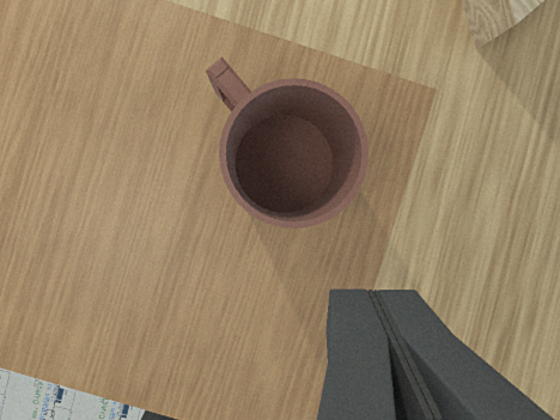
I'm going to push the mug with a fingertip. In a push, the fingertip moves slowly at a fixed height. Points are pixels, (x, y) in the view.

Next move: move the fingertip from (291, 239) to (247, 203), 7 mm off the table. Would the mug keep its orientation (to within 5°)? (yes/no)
no
